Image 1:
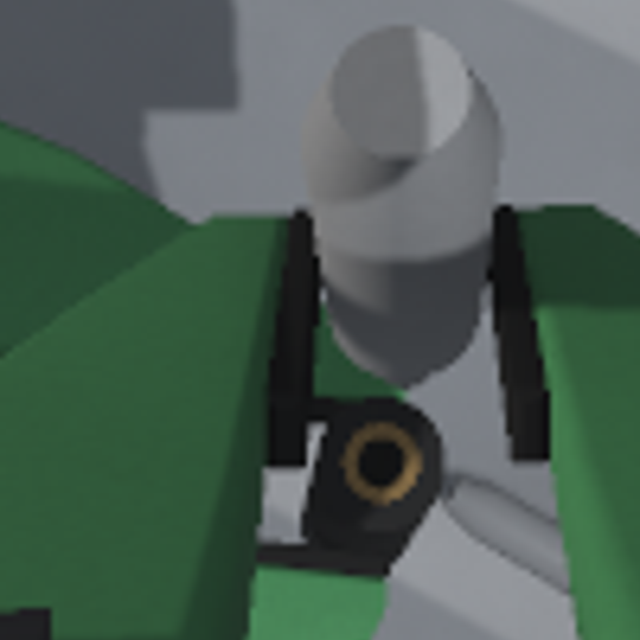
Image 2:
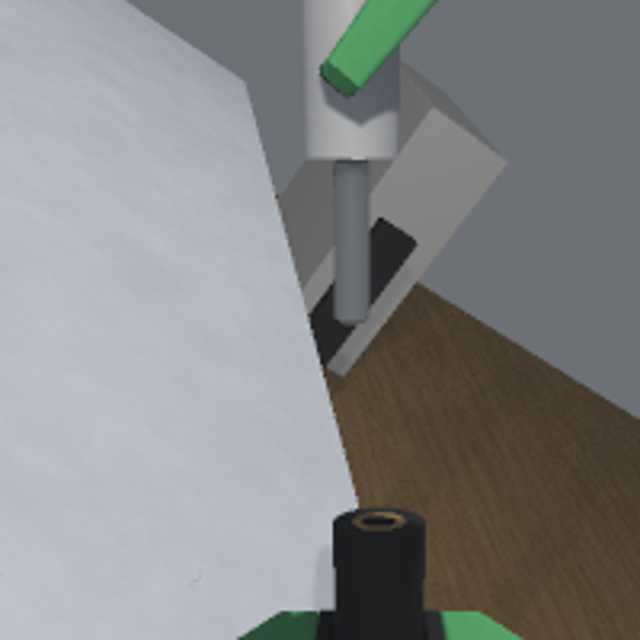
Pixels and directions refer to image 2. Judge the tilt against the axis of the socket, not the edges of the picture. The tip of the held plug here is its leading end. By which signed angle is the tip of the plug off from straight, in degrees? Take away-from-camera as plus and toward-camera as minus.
+5°
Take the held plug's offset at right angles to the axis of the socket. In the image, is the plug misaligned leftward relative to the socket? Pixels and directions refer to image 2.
Yes
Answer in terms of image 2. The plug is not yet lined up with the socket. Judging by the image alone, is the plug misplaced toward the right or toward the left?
Toward the left
